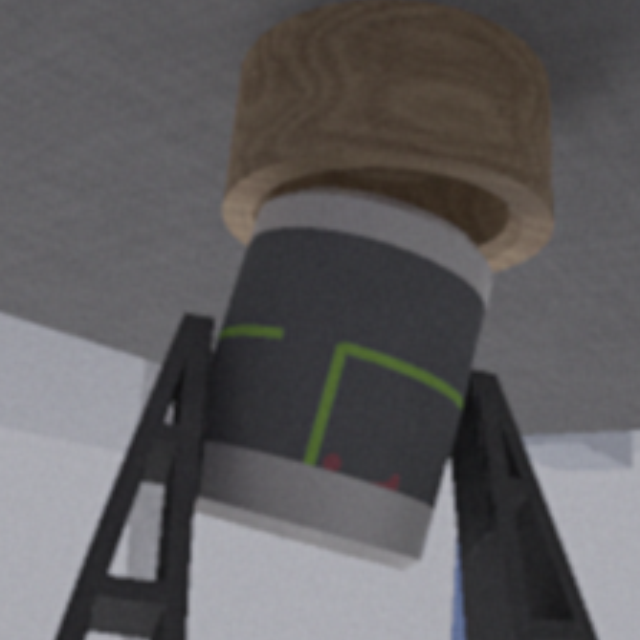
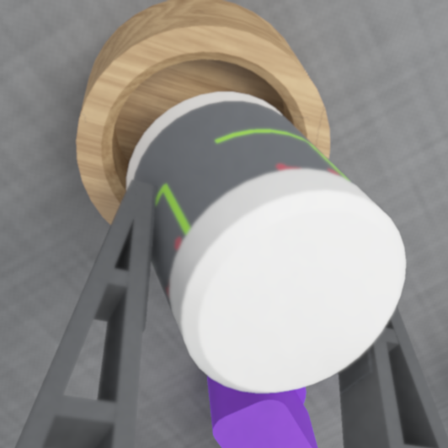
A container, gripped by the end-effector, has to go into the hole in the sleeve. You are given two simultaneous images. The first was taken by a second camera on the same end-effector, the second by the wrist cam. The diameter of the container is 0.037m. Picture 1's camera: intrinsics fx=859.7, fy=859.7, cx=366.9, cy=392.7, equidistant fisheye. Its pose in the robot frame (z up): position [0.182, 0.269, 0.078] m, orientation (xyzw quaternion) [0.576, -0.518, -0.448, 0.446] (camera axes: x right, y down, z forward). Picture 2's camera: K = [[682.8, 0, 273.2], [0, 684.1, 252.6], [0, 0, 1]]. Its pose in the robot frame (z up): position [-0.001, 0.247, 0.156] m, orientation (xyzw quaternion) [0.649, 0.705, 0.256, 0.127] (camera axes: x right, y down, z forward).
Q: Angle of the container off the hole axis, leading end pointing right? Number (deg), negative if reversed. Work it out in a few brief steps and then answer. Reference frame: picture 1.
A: Leading end at [377, 240]
30 mm back along its center line: [323, 427]
If it were straight, that would be at [366, 434]
The difference has a component of 43.1 px left
At about 6.92 px/mm, that's 43.1 / 6.92 = 6.2 mm
Its rear end leans asin(6.2 / 30) = 12° that way, so its leading end points right
=> 12
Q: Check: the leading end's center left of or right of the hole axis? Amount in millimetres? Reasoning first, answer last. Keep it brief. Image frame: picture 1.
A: Leading end at [377, 240], hole at [387, 227]
Gap along the axis ≈ 3.5 mm
Pushed straight in, it lands at [378, 219]
Its miss has a component of 9.3 px left
Scale that way ≈ 6.42 px/mm
Offset = 9.3 / 6.42 = 1.4 mm
=> Left, 1.4 mm
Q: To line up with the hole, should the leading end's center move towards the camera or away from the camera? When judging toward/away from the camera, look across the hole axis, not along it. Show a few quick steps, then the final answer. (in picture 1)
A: Picture 1: leading end at [377, 240], hole at [387, 227]
Picture 2: leading end at [215, 176], hole at [206, 155]
Let g be the gap along the axis, d the offset away from picture 1's camera, and s the offset to the right in picture 1
s ≈ -1.5 mm
In picture 1 it looks 2.0 mm out along the axis: 0.92 g + 0.39 d = 2.0
In picture 2 it looks 4.6 mm out along the axis: 0.41 g - 0.9 d - 0.16 s = 4.6
Solving: g = 3.5 mm, d = -3.2 mm
=> Away
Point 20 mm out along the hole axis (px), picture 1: [381, 349]
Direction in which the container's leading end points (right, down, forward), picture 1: [0.26, -0.95, 0.19]
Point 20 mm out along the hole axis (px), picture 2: [214, 199]
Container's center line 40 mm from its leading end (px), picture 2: [287, 282]
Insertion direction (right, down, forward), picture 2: [-0.15, -0.53, 0.84]
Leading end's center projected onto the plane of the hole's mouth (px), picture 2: [213, 169]
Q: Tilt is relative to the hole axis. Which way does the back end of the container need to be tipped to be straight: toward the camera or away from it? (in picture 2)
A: The back end needs to be tipped toward the camera.
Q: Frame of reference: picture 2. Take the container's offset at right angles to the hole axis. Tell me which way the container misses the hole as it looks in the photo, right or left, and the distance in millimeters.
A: Right, 0.8 millimeters
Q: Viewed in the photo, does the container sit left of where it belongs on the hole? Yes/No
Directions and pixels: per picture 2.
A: No
